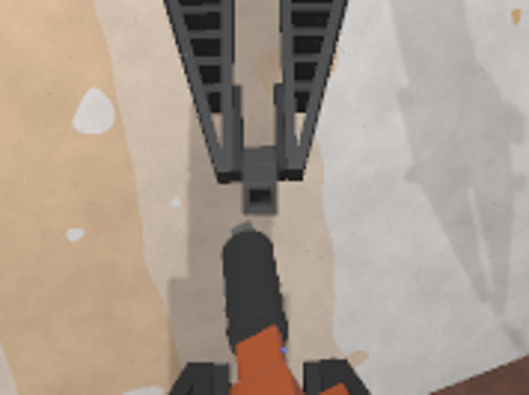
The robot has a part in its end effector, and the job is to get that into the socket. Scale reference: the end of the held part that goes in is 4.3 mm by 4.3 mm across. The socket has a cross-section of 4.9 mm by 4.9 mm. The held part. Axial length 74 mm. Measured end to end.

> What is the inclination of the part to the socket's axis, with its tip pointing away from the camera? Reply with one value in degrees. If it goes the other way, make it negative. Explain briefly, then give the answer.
Tip at [245, 232]
50 mm back along its center line: [260, 357]
If it were straight, that would be at [242, 374]
The difference has a component of 16.7 px towards the camera
At about 5.27 px/mm, that's 16.7 / 5.27 = 3.2 mm
Its tail end leans asin(3.2 / 50) = 4° that way, so its tip points away from the camera
Final answer: 4
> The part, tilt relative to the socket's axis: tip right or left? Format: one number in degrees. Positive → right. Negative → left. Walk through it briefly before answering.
Tip at [245, 232]
50 mm back along its center line: [260, 357]
If it were straight, that would be at [242, 374]
The difference has a component of 18.2 px right
At about 6.45 px/mm, that's 18.2 / 6.45 = 2.8 mm
Its tail end leans asin(2.8 / 50) = 3° that way, so its tip points left
Final answer: -3
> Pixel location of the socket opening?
[260, 199]
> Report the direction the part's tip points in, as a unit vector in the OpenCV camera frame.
[-0.09, -0.55, 0.83]
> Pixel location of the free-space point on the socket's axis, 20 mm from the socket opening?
[261, 240]
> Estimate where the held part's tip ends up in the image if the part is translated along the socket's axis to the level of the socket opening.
[245, 198]
